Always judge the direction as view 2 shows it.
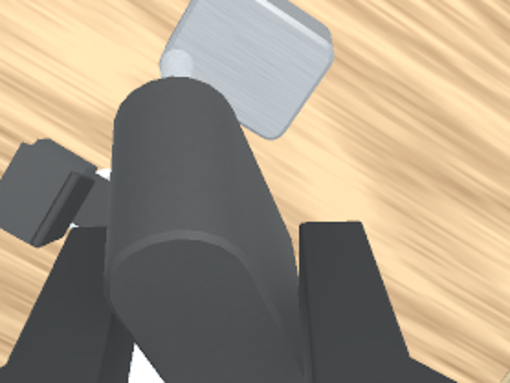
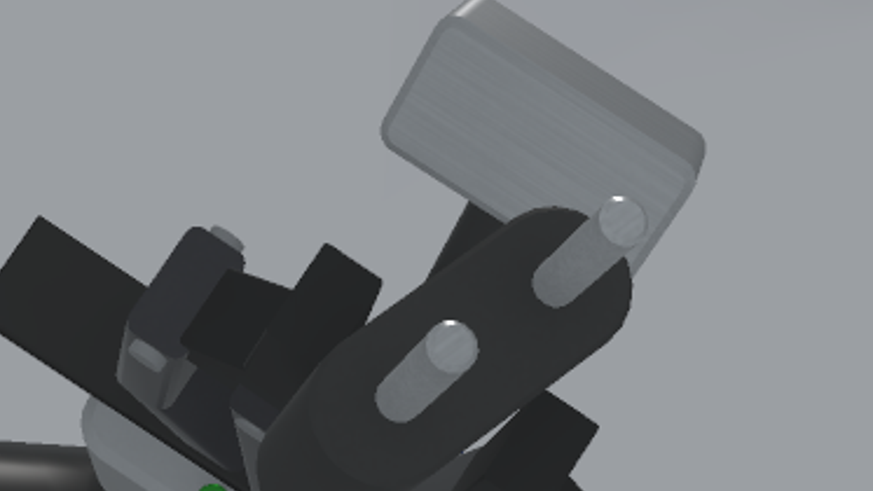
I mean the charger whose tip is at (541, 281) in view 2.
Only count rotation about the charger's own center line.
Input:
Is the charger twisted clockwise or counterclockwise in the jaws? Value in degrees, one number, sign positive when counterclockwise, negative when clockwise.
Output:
-19
